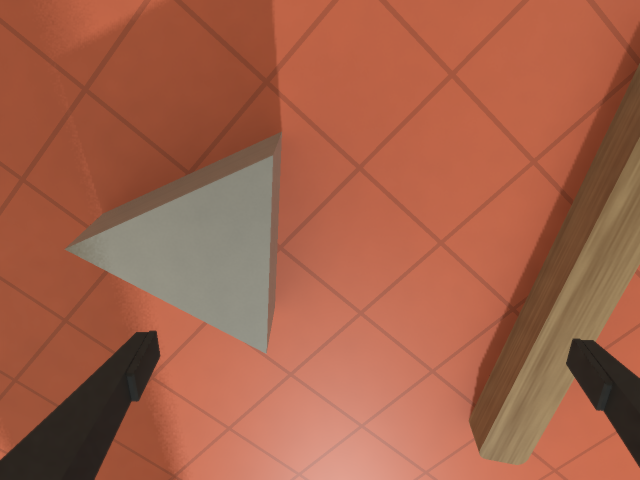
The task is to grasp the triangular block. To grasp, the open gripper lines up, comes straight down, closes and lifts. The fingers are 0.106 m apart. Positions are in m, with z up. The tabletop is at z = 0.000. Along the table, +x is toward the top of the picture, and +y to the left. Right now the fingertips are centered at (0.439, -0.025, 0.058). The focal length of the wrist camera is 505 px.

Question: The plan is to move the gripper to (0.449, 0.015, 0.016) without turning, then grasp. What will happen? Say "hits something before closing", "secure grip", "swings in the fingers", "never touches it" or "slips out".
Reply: secure grip

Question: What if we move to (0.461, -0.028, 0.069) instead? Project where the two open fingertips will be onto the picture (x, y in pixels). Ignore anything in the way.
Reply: (145, 289) and (627, 297)

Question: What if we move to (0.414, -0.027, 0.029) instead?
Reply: (201, 352) and (522, 358)
